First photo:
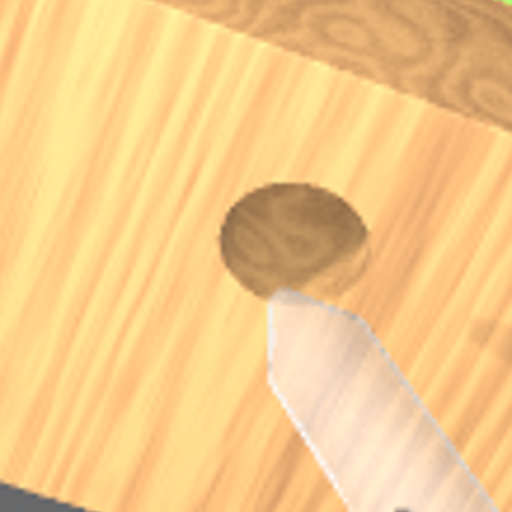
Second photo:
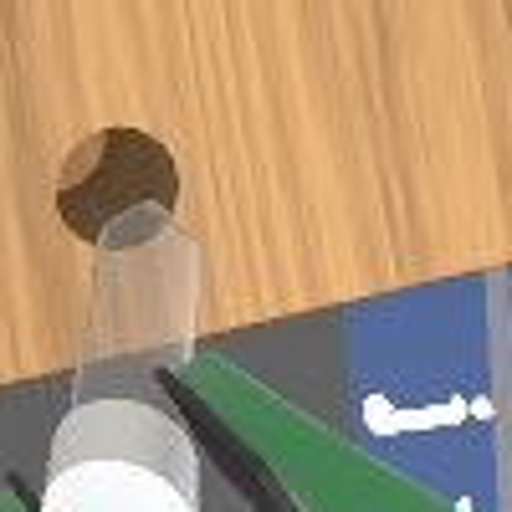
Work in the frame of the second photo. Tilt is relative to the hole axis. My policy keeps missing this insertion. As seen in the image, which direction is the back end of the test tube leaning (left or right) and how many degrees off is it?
Left, 24 degrees
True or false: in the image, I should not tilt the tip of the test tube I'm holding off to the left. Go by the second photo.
False
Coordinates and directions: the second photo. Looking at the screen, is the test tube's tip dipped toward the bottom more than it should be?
No
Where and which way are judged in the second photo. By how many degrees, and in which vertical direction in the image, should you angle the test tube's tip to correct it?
13° down
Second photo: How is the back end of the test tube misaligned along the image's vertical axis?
Tilted down
